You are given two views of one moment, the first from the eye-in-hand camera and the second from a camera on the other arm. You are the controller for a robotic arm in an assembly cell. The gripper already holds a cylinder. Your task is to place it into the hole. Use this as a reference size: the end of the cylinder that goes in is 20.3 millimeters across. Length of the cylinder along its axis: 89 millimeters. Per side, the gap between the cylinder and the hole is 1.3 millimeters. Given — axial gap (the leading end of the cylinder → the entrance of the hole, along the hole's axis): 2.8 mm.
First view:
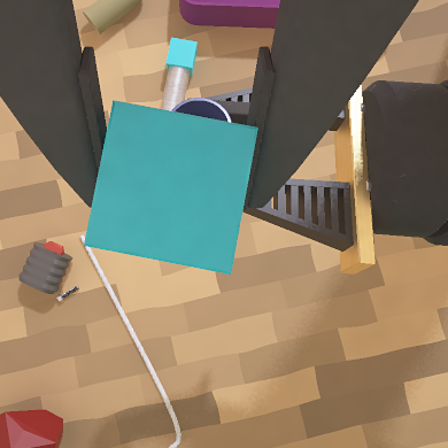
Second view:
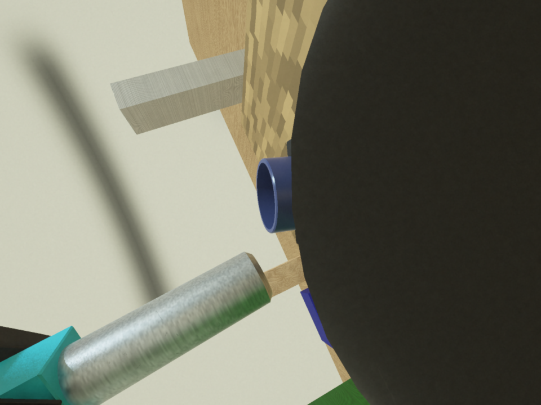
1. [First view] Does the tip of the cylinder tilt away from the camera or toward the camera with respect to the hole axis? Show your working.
If it were straight, the cylinder would be seen about 20° from end-on
It's seen about 1° from end-on
Its rear end leans 20 - 1 = 19° toward the camera, so its tip points away from the camera
=> Away

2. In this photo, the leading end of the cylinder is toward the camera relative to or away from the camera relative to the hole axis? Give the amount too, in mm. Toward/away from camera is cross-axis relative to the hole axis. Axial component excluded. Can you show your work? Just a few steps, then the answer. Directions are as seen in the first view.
The first view: tip at (176, 190), hole at (199, 125)
The second view: tip at (261, 273), hole at (265, 196)
Let g be the gap along the axis, d the offset away from the first view's camera, and s the offset to the right in the first view
s ≈ -6.9 mm
In the first view it looks -23.7 mm out along the axis: 0.47 g + 0.88 d + 0.04 s = -23.7
In the second view it looks 4.4 mm out along the axis: 0.97 g - 0.24 s = 4.4
Solving: g = 2.8 mm, d = -28.1 mm
=> Toward, 28.1 mm
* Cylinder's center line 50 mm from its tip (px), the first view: (174, 189)
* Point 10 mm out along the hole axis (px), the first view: (200, 113)
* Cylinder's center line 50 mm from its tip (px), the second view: (124, 351)
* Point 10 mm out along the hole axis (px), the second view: (236, 199)
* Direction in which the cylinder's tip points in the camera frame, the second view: [0.87, -0.43, 0.25]
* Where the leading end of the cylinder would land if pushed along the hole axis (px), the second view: (268, 272)
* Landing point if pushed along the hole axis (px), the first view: (176, 193)

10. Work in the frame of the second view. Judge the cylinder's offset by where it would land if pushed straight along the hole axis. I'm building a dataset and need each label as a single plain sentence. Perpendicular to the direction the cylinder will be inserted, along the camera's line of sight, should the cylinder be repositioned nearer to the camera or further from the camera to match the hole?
It should be repositioned nearer to the camera.

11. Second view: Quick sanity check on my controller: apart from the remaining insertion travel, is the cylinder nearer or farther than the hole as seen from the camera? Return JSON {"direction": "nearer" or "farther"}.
{"direction": "farther"}
